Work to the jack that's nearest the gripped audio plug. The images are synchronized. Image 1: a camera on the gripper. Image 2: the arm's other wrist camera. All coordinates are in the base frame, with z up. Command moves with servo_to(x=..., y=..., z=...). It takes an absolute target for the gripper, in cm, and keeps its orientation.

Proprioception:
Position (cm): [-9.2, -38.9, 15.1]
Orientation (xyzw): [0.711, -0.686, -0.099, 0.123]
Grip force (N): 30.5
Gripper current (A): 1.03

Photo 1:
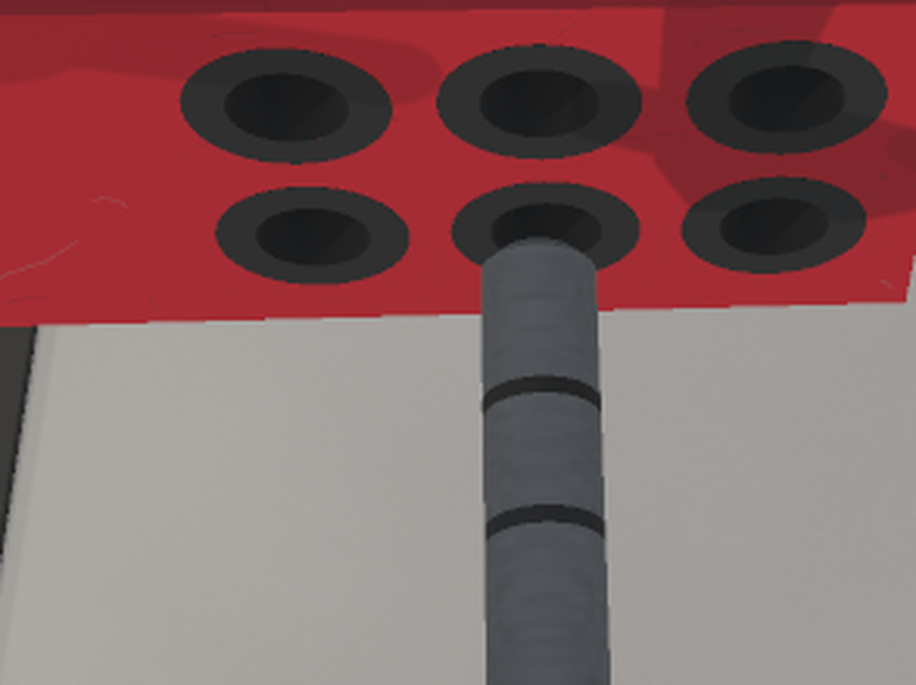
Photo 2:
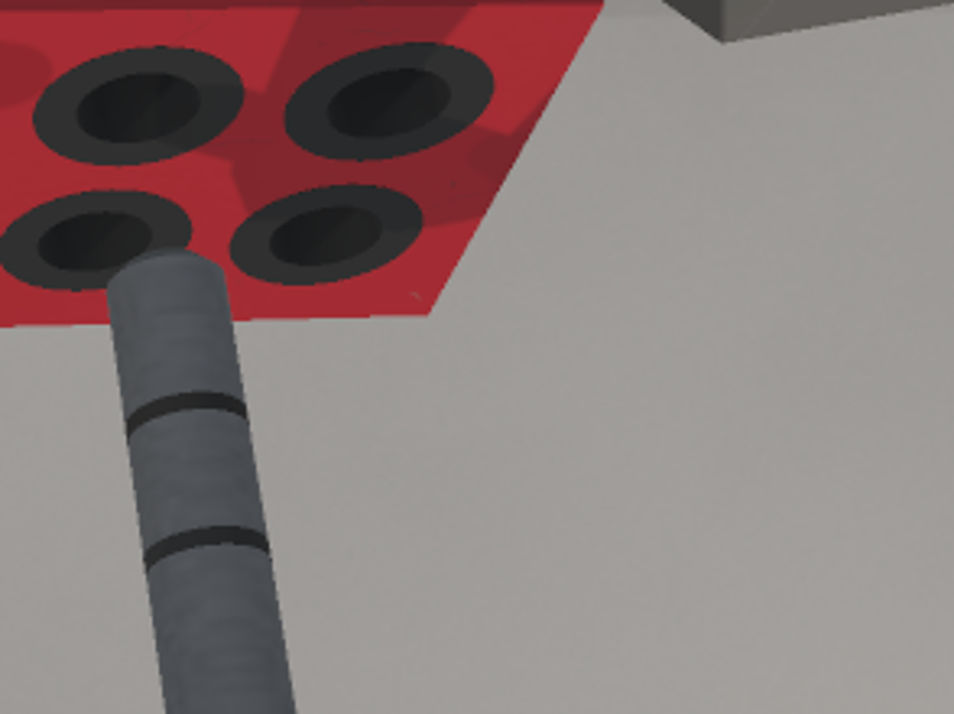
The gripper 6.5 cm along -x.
servo_to(x=-15.7, y=-38.9, z=15.1)
